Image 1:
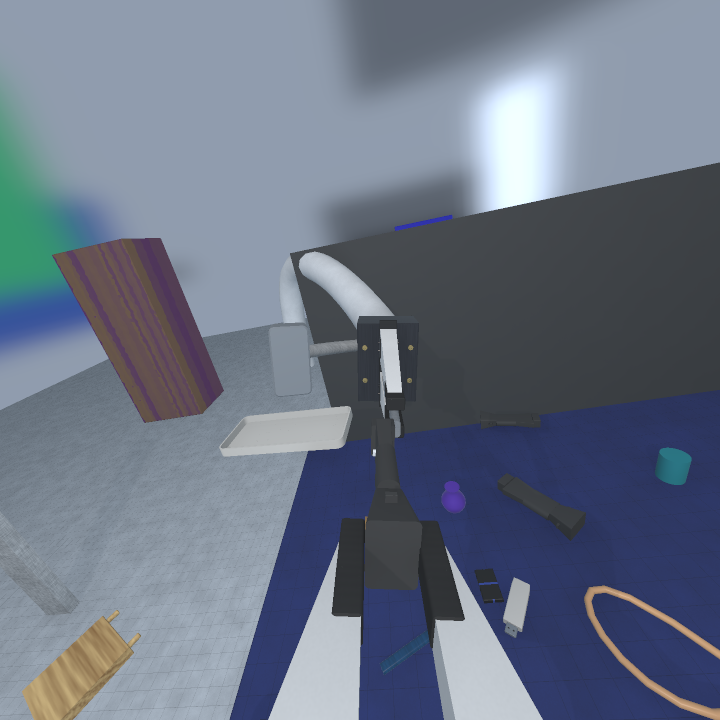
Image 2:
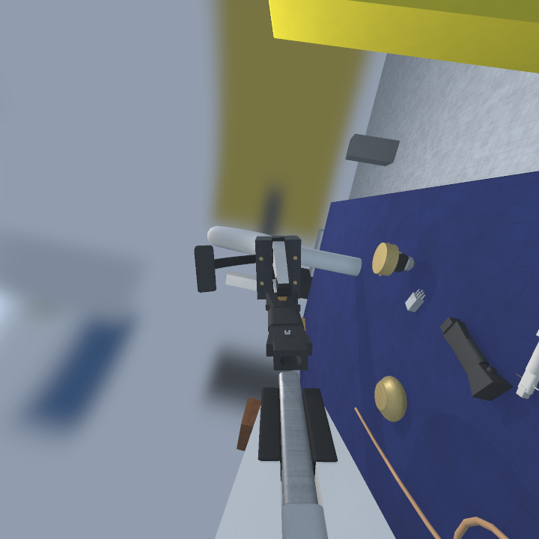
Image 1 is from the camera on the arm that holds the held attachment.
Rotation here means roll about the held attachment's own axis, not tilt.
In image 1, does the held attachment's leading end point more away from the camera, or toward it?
Away
